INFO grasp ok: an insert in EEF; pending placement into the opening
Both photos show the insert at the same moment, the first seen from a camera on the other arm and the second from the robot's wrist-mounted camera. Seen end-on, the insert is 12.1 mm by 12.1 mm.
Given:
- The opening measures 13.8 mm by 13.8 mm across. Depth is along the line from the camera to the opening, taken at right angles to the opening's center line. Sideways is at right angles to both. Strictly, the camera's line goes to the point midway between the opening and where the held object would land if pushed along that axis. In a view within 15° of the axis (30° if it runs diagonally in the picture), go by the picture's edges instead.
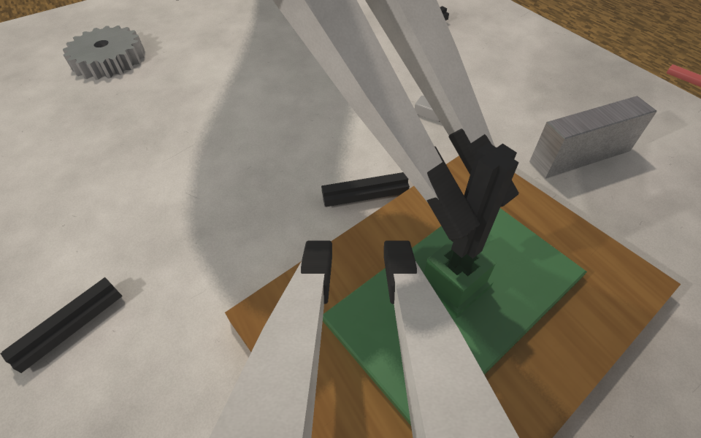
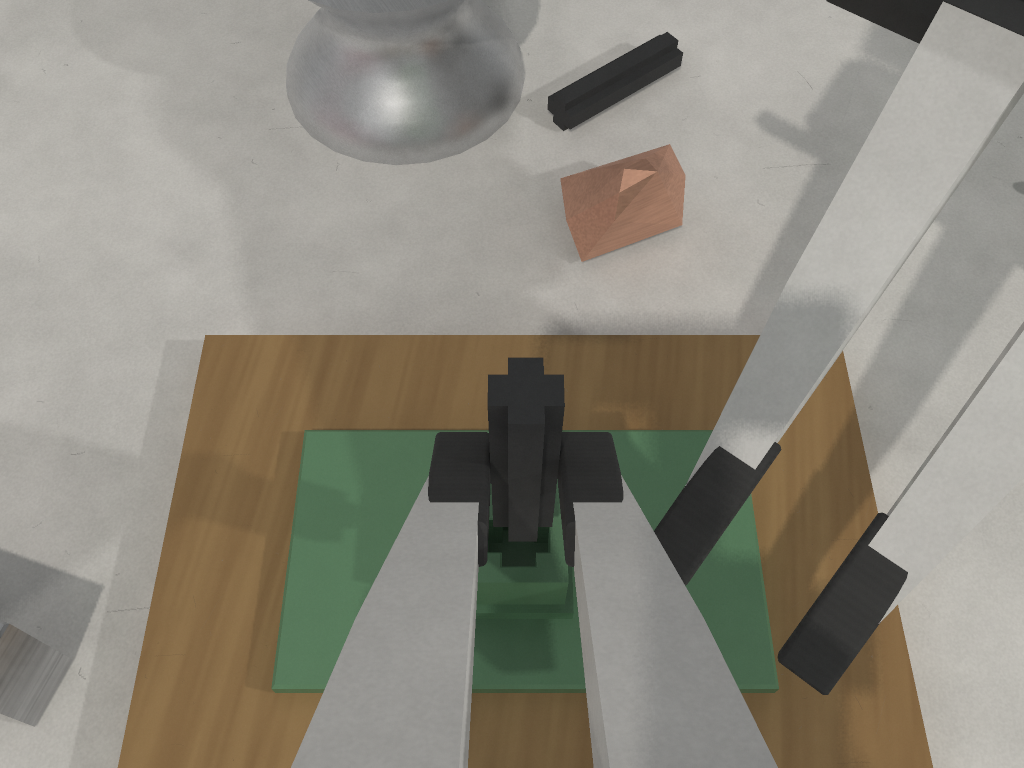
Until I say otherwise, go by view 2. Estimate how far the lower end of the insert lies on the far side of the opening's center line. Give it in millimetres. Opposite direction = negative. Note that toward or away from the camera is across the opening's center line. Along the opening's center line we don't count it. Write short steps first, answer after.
View 2: tip at [522, 513], opening at [518, 535]
View 1: tip at [466, 245], opening at [461, 260]
Let g be the gap along the axis, d the offset away from view 2's camera, and s the offset to the right in view 2
s ≈ 0.7 mm
In view 2 it looks 4.5 mm out along the axis: 0.35 g + 0.94 d = 4.5
In view 1 it looks 6.6 mm out along the axis: 0.57 g - 0.38 d - 0.73 s = 6.6
Solving: g = 12.6 mm, d = 0.1 mm
=> 0.1
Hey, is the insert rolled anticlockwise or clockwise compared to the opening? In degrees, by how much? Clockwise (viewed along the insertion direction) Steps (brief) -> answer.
Across its tip, its midline runs from [493, 513] to [551, 513]
Matched to the opening, that would run from [493, 513] to [551, 513]
So it's rolled about 0°
=> 0 degrees
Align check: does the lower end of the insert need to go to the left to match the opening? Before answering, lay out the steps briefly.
Tip at [522, 513], opening at [518, 535]
Gap along the axis ≈ 12.5 mm
Pushed straight in, it lands at [522, 535]
Its miss has a component of 3.2 px to the right
Scale that way ≈ 4.56 px/mm
Offset = 3.2 / 4.56 = 0.7 mm
=> yes
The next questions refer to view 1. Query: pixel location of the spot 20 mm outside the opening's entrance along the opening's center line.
[470, 234]
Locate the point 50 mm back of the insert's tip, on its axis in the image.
[497, 158]
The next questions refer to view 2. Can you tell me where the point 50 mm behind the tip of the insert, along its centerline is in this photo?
[525, 393]
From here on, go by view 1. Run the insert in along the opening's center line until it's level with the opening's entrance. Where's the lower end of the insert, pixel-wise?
[460, 261]
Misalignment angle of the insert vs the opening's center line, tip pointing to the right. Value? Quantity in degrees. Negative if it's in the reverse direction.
0
